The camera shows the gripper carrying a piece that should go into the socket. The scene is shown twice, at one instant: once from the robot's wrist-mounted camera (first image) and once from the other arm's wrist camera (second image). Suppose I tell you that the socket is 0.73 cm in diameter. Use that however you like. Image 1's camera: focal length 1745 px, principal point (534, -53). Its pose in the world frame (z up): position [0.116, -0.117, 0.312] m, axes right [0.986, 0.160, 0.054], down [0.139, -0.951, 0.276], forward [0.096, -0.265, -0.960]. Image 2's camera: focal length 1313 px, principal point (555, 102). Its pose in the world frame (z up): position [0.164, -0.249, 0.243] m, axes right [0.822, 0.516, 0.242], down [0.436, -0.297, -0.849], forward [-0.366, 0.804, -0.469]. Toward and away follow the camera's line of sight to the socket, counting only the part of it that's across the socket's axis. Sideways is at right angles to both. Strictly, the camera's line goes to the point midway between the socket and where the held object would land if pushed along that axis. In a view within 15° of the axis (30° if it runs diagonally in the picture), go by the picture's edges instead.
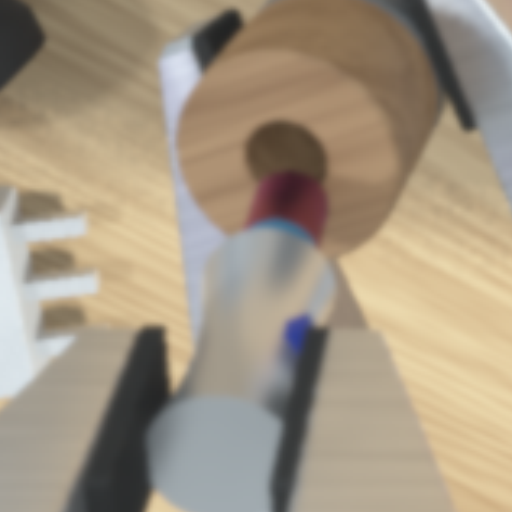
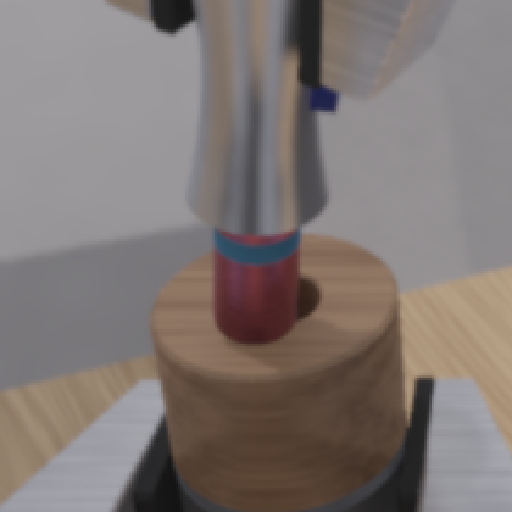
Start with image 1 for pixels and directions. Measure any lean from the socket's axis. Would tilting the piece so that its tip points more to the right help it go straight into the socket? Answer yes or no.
yes
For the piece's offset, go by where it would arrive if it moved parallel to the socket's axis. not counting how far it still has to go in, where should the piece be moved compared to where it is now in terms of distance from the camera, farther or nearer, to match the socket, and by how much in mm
nearer, 3 mm
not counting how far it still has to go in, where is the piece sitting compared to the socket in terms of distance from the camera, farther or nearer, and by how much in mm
farther, 3 mm
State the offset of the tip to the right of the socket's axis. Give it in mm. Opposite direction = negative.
2
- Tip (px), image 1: (291, 201)
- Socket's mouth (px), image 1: (285, 160)
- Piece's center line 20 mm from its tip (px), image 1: (254, 338)
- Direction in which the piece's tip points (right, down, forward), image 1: [0.01, -0.38, 0.92]
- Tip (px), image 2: (255, 317)
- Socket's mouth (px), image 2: (275, 298)
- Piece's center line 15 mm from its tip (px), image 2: (258, 168)
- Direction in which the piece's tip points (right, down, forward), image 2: [-0.14, 0.83, 0.54]
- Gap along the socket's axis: 1 mm
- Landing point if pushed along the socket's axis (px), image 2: (256, 324)
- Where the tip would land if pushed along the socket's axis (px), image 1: (294, 198)
